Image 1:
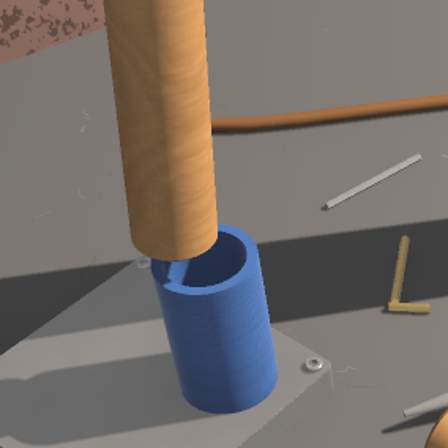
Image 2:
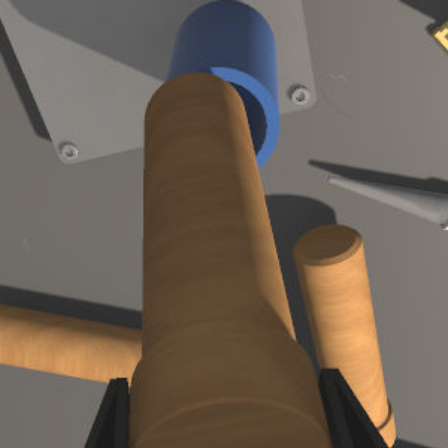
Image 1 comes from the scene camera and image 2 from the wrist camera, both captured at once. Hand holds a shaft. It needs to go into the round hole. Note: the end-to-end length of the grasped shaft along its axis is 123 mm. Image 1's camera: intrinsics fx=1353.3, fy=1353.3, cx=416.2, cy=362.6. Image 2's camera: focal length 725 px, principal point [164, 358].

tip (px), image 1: [175, 239]
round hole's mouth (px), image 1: [204, 258]
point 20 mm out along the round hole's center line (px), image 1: [194, 211]
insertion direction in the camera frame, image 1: [0.04, 0.70, 0.71]
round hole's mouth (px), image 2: [217, 128]
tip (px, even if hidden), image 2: [194, 119]
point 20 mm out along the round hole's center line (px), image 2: [214, 162]
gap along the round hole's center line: 7.4 mm
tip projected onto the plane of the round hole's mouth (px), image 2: [196, 107]
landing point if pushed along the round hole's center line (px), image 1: [178, 256]

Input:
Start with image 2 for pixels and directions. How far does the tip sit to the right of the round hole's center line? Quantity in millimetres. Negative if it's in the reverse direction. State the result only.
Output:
-6.8

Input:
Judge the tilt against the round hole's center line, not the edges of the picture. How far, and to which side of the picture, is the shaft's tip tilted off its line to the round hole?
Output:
6.2° to the left

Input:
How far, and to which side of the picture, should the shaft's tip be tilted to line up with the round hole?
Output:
6.2° to the right

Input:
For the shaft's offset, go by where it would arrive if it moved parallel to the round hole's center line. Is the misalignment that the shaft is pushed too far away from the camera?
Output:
No

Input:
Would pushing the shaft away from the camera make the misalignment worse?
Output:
No

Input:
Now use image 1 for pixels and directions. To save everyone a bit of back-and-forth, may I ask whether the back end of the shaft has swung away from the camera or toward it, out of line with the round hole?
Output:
Away

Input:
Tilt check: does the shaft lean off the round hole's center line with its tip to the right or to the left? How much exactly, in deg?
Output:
left, 5.9°

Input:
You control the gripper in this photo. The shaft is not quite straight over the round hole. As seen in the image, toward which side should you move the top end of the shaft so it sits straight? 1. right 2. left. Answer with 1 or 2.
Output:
2
